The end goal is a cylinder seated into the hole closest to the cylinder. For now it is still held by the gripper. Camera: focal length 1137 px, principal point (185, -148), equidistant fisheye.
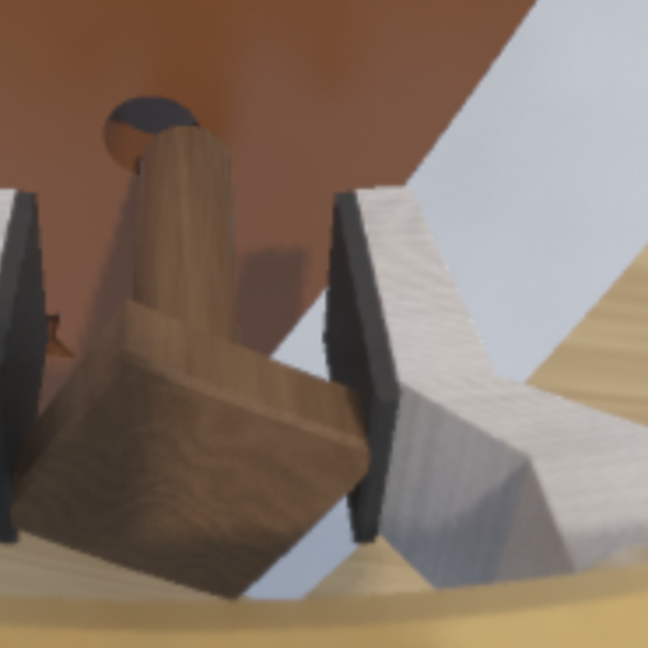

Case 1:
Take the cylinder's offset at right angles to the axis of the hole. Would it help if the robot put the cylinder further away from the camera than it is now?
No

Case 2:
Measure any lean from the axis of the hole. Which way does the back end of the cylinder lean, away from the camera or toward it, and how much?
Toward the camera, 3 degrees.

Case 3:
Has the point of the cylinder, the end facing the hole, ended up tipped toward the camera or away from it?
Away from it

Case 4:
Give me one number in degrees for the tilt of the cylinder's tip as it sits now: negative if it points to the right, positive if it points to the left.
+2°

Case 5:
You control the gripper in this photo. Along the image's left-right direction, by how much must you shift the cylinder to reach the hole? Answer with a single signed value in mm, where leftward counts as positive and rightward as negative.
+3.4 mm

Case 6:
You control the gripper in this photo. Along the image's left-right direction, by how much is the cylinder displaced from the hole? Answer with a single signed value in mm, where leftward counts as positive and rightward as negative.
-3.4 mm

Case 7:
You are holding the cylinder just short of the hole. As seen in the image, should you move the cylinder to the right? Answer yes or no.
No
